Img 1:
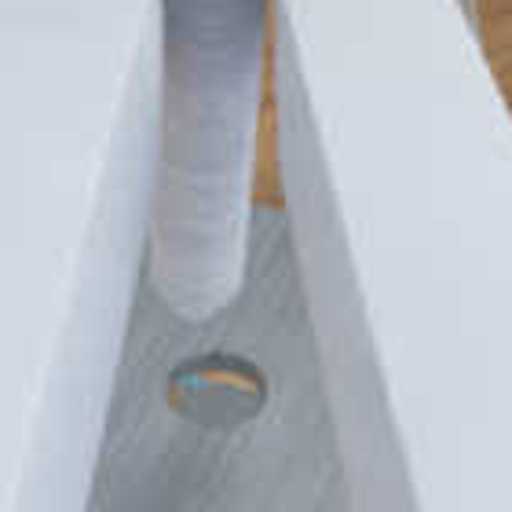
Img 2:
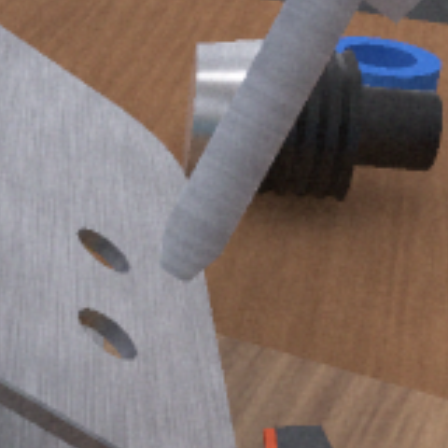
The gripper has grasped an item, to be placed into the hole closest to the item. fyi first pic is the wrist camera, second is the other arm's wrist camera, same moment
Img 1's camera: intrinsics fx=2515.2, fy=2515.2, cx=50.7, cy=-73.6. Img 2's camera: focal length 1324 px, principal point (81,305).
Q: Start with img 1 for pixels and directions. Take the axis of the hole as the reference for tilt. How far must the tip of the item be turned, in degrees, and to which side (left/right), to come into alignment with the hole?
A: 2 degrees, right
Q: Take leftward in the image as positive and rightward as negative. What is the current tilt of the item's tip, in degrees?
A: 2°
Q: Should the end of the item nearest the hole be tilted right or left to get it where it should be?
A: right
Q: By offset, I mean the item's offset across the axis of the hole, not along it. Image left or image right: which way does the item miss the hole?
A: Image left
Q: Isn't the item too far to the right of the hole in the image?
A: No
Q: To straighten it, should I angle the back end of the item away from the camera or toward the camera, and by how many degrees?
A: Away from the camera, 15 degrees
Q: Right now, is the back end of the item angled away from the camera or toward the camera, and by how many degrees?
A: Toward the camera, 15 degrees
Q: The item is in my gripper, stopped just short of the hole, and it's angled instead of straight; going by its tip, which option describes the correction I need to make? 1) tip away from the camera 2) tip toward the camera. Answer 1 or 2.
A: 2
